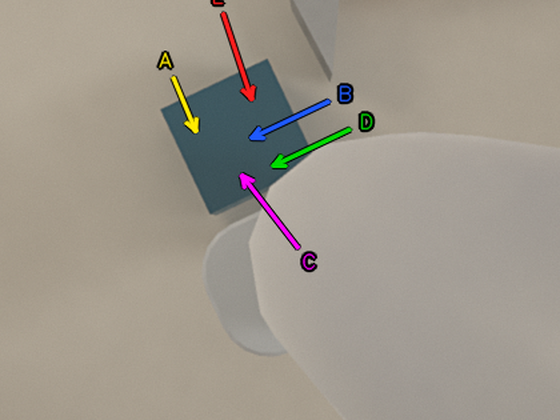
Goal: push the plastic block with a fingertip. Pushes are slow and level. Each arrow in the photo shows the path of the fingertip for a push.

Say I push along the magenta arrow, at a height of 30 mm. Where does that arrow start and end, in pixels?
From (297, 247) to (242, 175)

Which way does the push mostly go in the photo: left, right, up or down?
up

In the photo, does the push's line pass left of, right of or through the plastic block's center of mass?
Left of it

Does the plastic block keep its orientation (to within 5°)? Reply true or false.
false
